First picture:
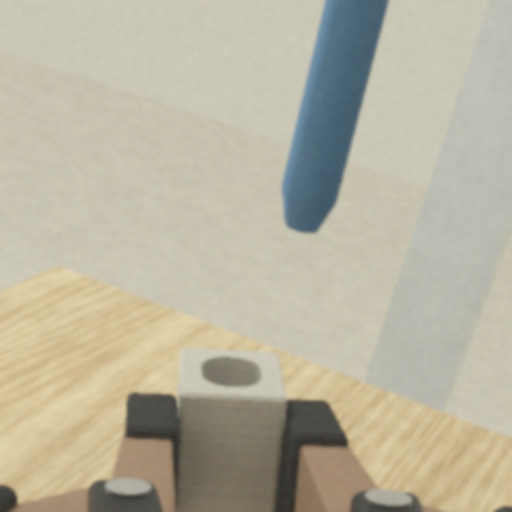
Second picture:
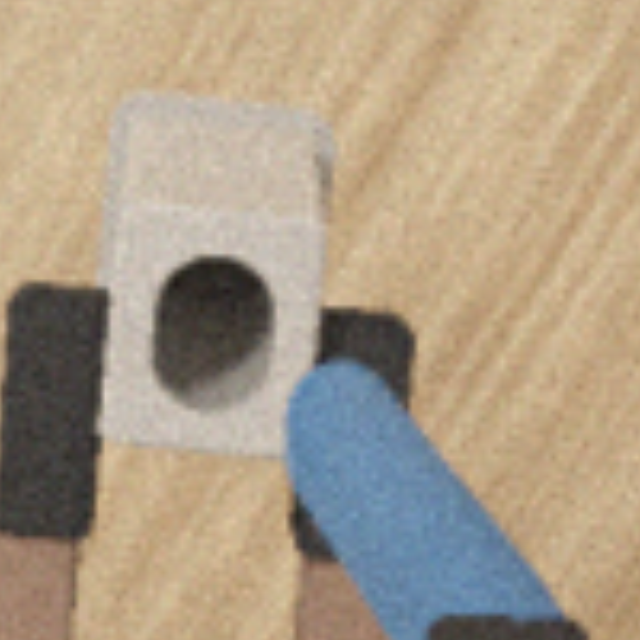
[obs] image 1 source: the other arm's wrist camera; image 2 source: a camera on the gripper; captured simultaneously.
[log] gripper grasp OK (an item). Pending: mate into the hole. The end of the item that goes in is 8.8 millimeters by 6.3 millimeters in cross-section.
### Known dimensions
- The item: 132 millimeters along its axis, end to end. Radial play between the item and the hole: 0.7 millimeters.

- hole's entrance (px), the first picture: (231, 371)
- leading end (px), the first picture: (300, 226)
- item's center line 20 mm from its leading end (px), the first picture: (343, 55)
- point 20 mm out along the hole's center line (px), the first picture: (243, 218)
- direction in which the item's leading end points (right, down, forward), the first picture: [-0.17, 0.87, 0.46]
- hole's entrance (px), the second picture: (212, 334)
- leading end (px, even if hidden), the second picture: (327, 419)
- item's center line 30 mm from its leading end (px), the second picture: (422, 552)
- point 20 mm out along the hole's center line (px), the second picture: (212, 403)
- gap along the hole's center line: 19 mm
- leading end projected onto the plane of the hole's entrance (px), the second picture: (319, 351)
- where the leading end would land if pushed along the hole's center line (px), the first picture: (285, 375)

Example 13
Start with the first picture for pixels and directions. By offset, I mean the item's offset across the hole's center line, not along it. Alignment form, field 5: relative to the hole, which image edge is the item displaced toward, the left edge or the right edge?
Right edge

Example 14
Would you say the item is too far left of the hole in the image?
No

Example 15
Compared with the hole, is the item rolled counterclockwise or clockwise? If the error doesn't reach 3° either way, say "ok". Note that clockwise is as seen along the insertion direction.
counterclockwise

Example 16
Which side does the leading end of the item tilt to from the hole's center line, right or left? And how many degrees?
left, 7.9°

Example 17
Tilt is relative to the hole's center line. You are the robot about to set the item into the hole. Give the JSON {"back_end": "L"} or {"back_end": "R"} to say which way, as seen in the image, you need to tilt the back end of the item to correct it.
{"back_end": "L"}

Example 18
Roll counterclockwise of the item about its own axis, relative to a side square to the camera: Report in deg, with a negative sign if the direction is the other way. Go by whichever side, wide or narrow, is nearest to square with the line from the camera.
+13.9
